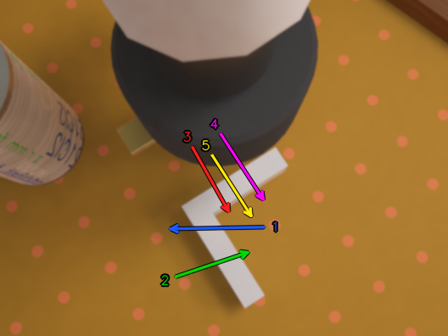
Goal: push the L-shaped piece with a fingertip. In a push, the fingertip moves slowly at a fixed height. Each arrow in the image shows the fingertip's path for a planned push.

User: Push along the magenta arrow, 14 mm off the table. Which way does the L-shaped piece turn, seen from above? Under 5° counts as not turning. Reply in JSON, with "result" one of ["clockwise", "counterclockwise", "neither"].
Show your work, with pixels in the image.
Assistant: The push goes from [220, 134] to [263, 199].
In the image, it goes mostly down.
The center of mass is at [232, 220].
The push's line passes right of the center of mass.
Pushing down, right of the center of mass, turns it clockwise.
Answer: {"result": "clockwise"}
